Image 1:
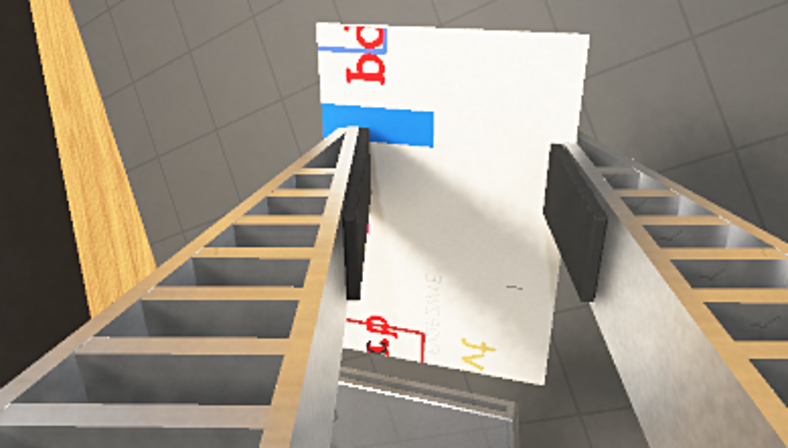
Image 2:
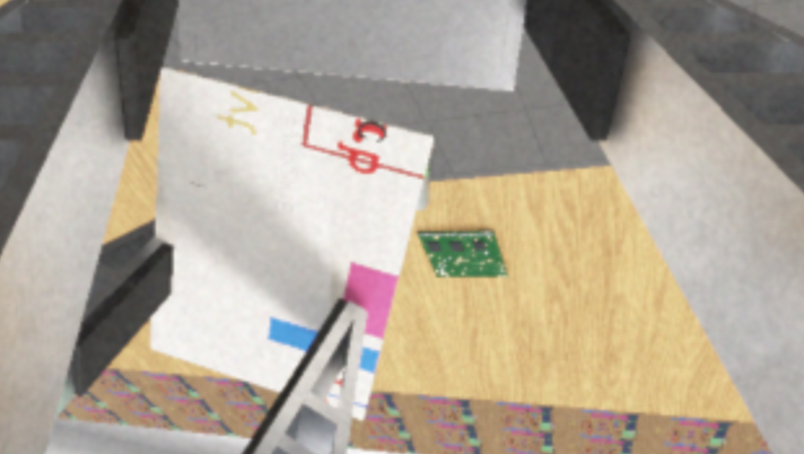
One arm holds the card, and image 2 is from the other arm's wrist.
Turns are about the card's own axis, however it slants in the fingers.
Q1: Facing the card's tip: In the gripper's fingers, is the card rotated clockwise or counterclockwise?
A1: counterclockwise
